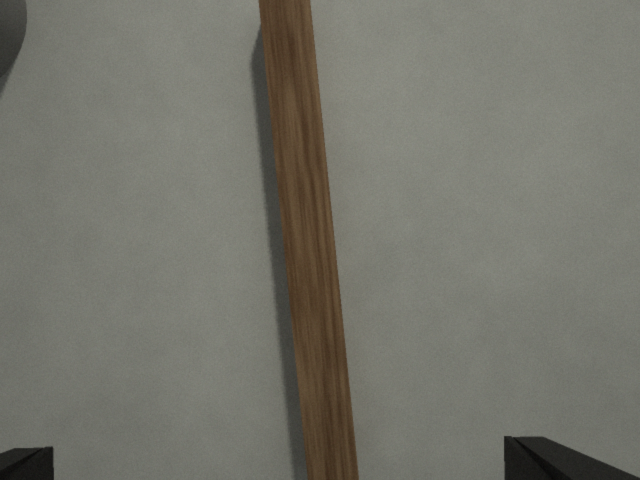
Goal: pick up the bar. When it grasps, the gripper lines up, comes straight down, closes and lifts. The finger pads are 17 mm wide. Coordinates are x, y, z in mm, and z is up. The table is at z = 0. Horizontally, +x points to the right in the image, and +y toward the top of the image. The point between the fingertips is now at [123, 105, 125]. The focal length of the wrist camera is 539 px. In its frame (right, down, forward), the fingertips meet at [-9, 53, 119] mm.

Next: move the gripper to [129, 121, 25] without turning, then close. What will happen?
The fingers miss it, and close on air.

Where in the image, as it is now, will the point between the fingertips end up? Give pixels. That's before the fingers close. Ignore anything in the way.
[311, 328]

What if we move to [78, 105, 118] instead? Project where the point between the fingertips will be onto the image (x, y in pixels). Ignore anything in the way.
[86, 465]

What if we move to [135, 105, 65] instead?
[328, 398]

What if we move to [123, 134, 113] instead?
[283, 337]

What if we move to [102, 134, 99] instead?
[205, 327]
